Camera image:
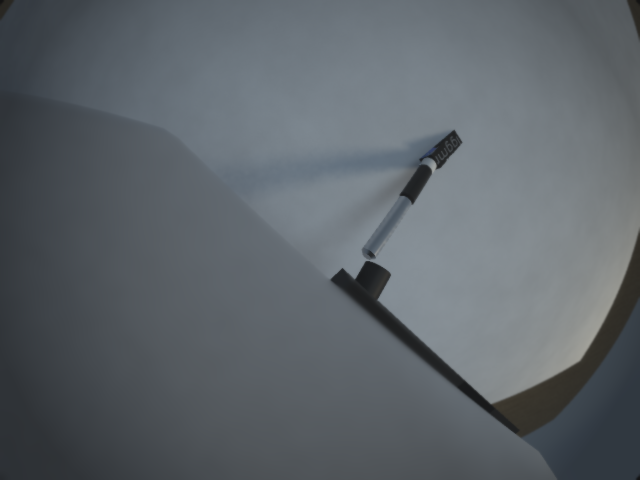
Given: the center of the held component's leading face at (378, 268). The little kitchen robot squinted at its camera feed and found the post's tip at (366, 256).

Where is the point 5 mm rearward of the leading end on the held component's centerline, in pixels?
(373, 277)
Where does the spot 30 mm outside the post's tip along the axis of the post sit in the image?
(329, 306)
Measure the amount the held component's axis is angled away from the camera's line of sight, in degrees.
78.8
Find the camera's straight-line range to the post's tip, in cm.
11.9 cm
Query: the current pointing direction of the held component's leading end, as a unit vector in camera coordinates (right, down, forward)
[0.52, -0.84, 0.17]
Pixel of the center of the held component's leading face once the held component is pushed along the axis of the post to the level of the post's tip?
(382, 262)
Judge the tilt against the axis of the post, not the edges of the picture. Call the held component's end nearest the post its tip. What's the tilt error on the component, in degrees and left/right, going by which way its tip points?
5.7° left
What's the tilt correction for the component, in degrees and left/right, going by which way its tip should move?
5.7° right
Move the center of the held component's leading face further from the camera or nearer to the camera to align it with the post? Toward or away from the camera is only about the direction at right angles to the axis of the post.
Further
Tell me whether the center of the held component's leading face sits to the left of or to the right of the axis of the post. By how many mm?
7.6 mm right
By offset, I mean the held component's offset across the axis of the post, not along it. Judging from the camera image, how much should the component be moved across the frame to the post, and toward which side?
7.6 mm toward the left
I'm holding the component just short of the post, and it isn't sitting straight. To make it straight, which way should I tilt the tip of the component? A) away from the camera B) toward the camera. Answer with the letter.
A
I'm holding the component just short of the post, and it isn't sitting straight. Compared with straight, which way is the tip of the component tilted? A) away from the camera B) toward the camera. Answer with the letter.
B
